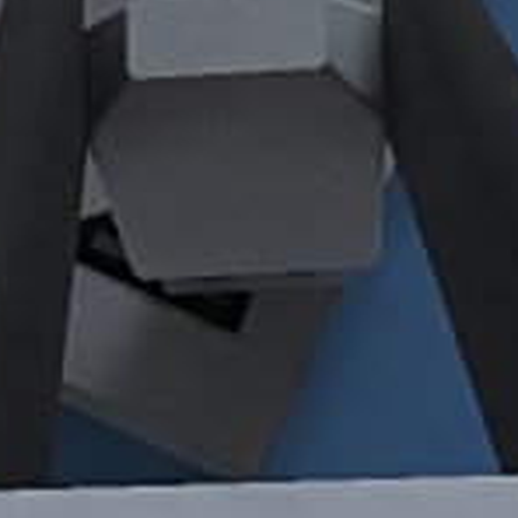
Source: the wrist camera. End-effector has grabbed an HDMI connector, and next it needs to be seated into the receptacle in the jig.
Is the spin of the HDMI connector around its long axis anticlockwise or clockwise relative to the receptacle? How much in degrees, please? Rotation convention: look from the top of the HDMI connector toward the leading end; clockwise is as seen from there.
Anticlockwise, 26.8°

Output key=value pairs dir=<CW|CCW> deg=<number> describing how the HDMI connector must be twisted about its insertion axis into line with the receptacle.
dir=CW deg=26.8

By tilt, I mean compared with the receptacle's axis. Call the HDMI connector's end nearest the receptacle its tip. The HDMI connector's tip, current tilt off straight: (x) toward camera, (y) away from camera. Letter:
x

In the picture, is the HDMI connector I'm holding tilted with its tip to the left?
No

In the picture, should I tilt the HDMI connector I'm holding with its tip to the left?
Yes

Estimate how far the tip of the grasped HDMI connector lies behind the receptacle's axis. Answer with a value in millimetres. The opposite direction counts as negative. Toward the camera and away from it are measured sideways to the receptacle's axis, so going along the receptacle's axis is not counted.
0

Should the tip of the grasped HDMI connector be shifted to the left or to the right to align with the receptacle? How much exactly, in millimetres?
Left, 7 mm

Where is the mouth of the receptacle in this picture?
(161, 265)

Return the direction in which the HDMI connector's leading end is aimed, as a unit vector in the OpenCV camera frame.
[0.11, 0.36, 0.92]

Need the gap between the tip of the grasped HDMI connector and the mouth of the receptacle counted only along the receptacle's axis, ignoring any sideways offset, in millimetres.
1 mm

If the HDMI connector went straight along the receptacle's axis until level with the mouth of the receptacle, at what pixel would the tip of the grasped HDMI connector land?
(259, 263)

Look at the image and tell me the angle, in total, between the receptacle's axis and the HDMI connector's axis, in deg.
4.2°
